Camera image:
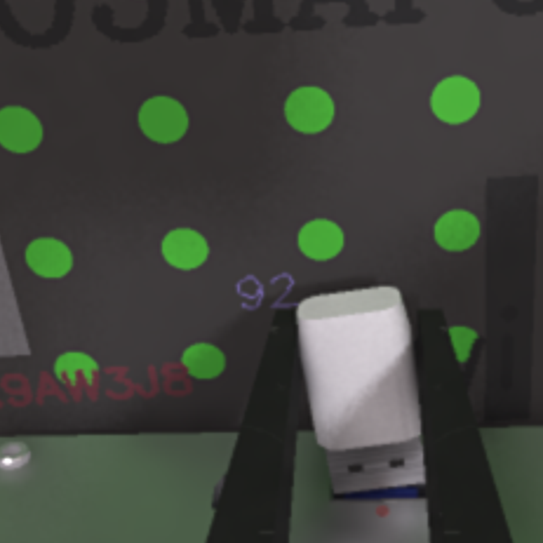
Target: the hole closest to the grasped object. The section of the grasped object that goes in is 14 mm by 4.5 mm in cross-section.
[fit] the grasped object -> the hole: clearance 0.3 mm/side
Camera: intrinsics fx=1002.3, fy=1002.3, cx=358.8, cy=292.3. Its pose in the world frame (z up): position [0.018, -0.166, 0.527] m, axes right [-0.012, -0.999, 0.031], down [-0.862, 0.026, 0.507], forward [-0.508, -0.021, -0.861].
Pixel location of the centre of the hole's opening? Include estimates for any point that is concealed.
(380, 487)
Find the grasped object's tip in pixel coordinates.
(380, 480)
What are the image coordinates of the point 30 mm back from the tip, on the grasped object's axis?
(348, 304)
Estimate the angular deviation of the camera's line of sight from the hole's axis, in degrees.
49°
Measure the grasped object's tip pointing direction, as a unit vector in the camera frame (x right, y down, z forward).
[0.16, 0.90, 0.40]
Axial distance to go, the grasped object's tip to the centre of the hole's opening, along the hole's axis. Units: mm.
1 mm
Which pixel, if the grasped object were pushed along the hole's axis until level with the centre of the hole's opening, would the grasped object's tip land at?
(380, 487)
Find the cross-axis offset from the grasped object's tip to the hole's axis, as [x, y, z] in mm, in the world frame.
[0.0, -0.1, 0.1]
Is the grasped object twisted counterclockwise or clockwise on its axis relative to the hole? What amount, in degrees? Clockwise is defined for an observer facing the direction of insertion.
Clockwise, 2°
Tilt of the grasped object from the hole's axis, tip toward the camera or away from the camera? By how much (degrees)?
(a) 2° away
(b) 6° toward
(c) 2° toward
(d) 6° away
b
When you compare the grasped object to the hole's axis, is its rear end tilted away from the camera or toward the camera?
Away
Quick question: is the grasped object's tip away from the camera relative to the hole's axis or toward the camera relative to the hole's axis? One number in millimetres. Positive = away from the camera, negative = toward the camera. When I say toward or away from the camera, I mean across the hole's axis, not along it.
0
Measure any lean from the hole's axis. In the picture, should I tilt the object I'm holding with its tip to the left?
Yes
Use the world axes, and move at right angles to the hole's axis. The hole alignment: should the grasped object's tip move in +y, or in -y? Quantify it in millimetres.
0 mm
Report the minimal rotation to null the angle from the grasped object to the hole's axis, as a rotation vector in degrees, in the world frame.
[0, -7, -9]
